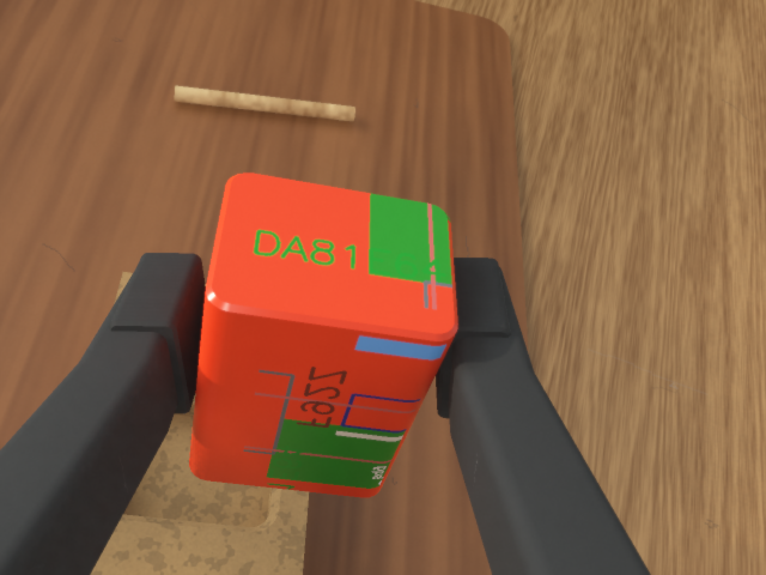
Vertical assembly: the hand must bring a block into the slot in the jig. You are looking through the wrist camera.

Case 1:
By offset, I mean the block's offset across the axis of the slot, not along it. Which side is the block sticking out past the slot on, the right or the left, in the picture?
right

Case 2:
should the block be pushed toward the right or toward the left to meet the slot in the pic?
toward the left

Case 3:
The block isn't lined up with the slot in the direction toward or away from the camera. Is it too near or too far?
Too near

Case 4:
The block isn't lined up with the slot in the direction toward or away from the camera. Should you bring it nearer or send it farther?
Farther

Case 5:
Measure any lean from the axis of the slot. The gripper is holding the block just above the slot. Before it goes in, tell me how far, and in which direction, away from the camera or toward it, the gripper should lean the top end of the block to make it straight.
4 degrees, toward the camera

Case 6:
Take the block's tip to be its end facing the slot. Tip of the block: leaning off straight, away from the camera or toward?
Toward
